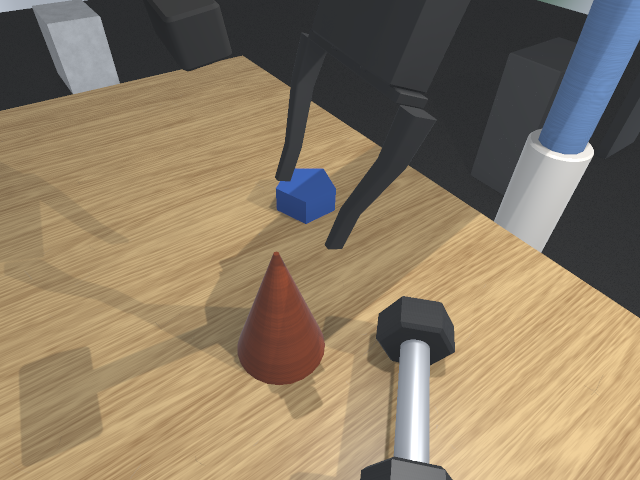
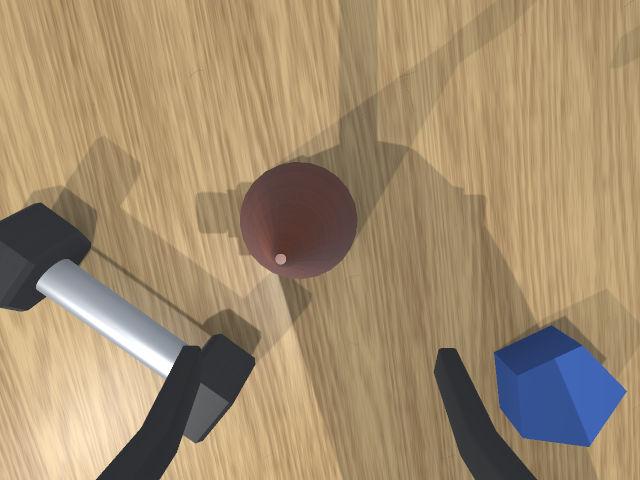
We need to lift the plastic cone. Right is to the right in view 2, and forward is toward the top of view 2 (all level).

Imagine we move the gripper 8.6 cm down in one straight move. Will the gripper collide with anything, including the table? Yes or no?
No
